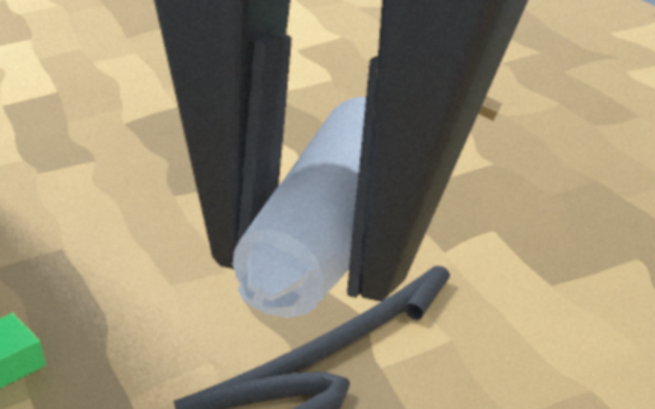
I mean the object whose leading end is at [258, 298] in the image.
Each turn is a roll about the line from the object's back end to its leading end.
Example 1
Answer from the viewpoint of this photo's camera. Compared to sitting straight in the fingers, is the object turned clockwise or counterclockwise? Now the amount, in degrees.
19.4° clockwise
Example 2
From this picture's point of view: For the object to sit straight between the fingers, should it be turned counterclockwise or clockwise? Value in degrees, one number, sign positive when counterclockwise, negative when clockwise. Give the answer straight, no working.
19.4
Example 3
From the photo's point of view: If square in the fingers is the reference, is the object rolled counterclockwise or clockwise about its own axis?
clockwise
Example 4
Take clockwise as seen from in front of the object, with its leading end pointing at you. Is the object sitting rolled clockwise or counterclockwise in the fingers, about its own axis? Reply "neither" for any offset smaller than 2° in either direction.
clockwise
